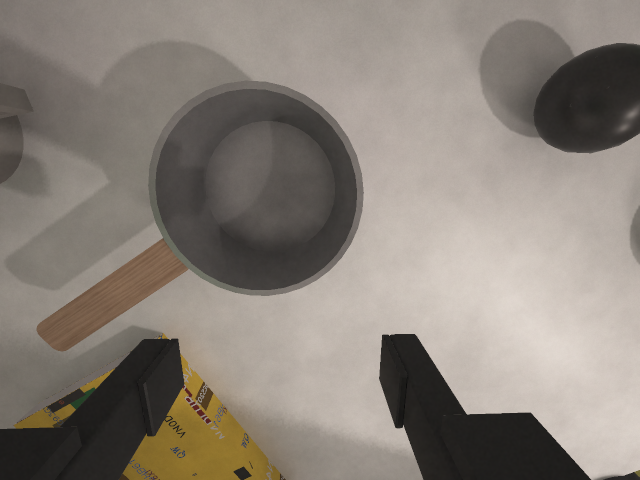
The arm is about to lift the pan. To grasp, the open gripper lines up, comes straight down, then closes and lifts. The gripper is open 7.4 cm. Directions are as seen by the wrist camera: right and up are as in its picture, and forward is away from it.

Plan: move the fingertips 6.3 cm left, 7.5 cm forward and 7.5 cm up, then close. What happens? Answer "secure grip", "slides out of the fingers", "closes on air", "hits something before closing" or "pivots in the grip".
secure grip

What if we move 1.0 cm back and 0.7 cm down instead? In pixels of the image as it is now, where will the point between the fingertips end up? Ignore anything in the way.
(278, 392)

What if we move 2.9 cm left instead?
(204, 359)

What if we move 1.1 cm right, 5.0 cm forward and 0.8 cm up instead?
(315, 305)

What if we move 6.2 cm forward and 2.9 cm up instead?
(296, 265)

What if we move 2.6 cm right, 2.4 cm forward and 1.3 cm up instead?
(345, 308)

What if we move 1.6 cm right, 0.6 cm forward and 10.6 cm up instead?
(325, 84)

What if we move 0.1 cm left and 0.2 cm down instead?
(280, 363)

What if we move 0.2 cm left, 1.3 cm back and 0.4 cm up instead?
(271, 362)
